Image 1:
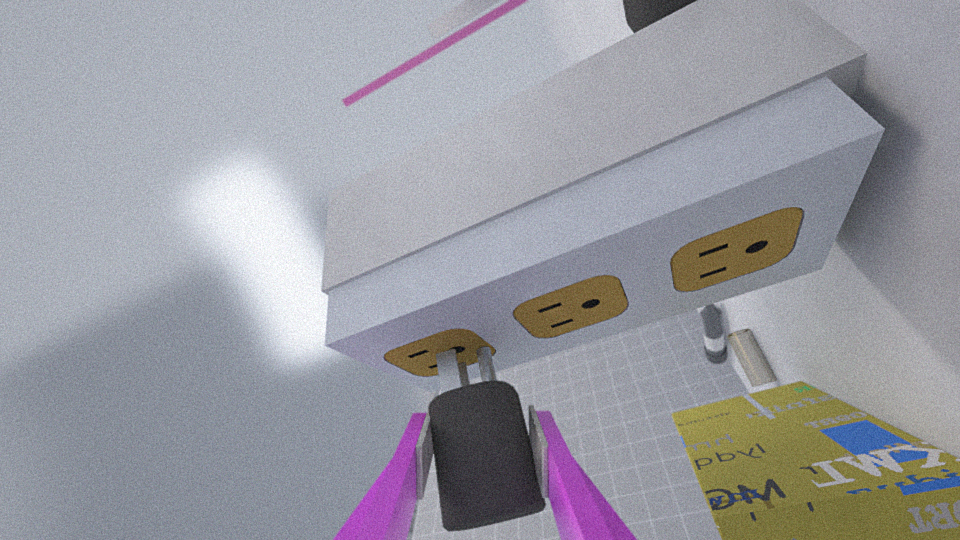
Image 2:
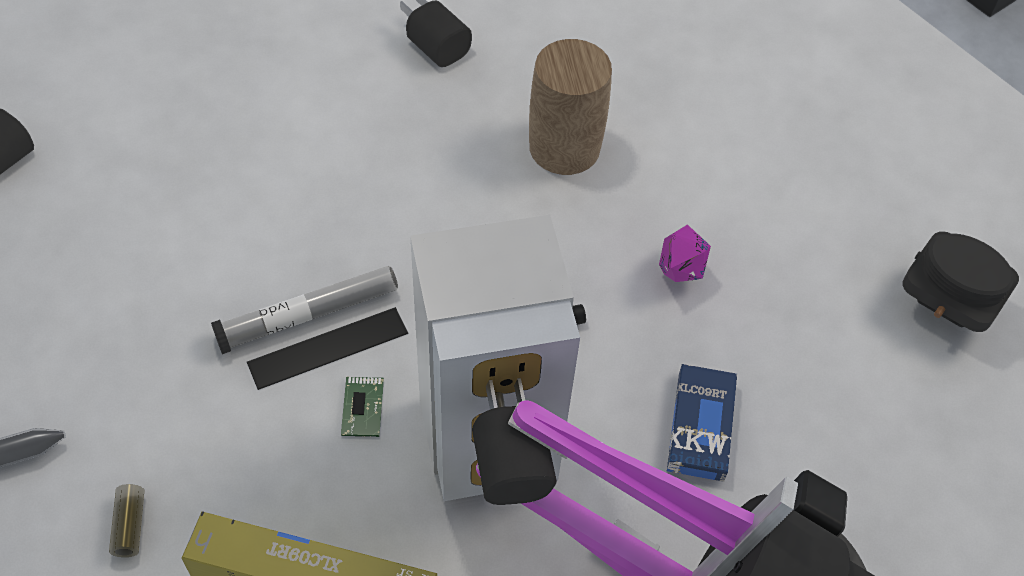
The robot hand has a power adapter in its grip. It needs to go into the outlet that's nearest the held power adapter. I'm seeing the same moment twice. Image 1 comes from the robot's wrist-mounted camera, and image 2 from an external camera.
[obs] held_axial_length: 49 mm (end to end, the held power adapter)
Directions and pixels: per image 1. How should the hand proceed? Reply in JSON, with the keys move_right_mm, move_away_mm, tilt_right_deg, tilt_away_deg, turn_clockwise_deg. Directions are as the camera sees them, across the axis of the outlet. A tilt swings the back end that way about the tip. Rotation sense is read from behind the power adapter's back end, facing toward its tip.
{"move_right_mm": -8.1, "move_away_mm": 0.9, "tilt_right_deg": -3, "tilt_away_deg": 0, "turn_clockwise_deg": -11}

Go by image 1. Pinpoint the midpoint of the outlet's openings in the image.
[441, 355]

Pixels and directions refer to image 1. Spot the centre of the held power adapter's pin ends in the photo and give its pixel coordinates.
[465, 353]

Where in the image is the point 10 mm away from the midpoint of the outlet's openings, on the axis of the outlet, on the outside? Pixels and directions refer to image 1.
[444, 384]

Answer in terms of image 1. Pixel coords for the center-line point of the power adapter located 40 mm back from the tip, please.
[490, 485]

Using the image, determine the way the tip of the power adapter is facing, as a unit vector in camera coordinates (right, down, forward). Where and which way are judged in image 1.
[-0.19, -0.81, 0.56]

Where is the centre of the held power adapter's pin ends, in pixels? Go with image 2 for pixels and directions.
[500, 387]

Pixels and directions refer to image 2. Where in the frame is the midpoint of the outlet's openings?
[506, 375]

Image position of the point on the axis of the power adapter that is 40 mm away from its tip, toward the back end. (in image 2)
[517, 473]

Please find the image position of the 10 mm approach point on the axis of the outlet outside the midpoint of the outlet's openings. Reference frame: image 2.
[511, 396]

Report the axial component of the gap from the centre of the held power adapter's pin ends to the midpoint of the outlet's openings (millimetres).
1 mm

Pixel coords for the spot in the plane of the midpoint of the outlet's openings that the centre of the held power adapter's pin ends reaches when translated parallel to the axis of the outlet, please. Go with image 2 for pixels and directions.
[499, 385]

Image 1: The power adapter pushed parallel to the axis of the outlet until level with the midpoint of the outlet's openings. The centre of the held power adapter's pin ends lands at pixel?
[465, 350]

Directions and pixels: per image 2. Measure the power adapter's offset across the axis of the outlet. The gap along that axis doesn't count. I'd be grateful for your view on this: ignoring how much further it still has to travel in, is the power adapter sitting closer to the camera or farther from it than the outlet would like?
farther
